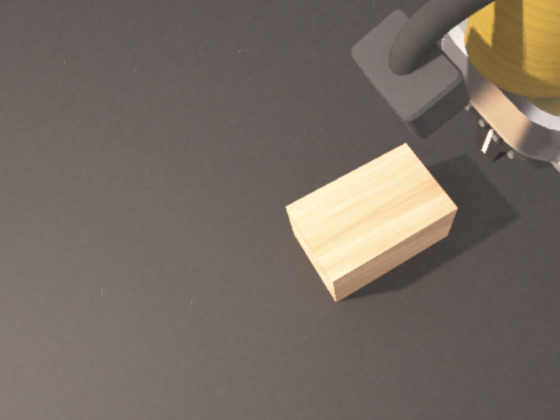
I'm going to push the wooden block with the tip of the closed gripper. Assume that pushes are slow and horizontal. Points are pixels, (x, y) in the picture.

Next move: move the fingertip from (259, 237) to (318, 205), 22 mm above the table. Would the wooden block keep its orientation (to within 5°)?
No.
